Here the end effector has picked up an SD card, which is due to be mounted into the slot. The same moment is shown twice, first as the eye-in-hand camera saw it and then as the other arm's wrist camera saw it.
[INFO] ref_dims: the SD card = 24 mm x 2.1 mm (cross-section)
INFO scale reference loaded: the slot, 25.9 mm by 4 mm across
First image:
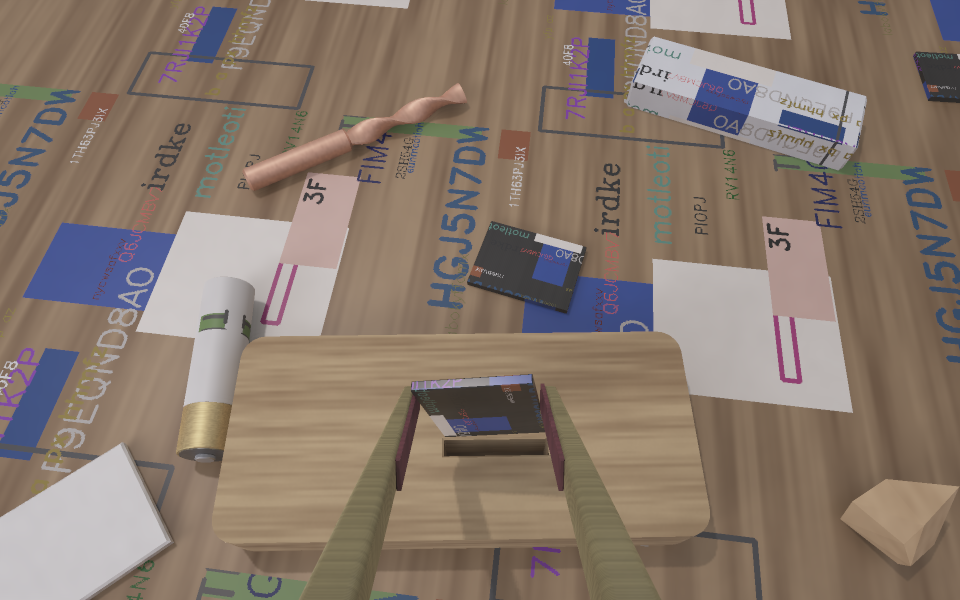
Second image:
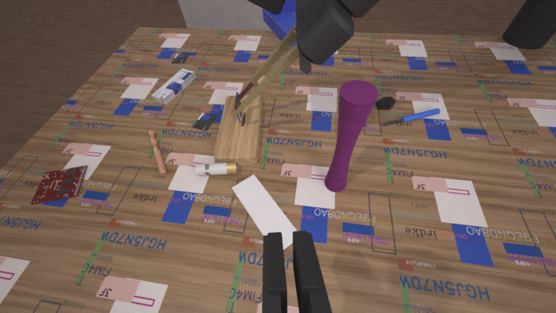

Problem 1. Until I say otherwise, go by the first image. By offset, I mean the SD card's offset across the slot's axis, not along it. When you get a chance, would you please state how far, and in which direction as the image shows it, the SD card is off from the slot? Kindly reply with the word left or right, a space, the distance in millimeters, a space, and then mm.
left 0.6 mm
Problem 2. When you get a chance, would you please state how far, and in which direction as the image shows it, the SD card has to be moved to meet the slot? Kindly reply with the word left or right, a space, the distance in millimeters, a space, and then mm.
right 0.6 mm
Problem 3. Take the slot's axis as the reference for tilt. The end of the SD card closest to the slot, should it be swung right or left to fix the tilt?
It should be swung left.
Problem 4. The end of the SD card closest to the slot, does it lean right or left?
It leans right.
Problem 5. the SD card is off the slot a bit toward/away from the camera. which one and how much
away, 1.7 mm
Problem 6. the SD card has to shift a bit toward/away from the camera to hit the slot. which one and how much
toward, 1.7 mm
